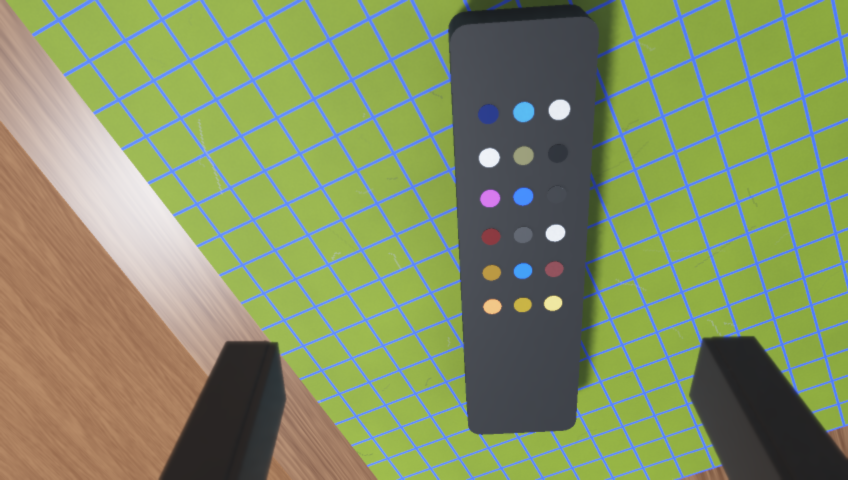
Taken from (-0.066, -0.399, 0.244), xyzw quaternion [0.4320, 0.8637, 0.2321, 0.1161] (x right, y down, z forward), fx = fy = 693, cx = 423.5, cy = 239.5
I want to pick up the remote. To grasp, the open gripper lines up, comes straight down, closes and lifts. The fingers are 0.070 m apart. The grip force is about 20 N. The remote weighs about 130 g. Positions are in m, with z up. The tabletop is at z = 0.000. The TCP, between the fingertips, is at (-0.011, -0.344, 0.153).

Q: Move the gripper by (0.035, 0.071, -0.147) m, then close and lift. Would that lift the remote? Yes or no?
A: Yes

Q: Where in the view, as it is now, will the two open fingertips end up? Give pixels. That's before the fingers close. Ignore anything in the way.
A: (452, 265) and (625, 263)

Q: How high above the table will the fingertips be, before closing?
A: 0.007 m

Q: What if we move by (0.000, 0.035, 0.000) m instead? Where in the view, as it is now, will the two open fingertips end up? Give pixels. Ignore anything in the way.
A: (446, 458) and (825, 455)
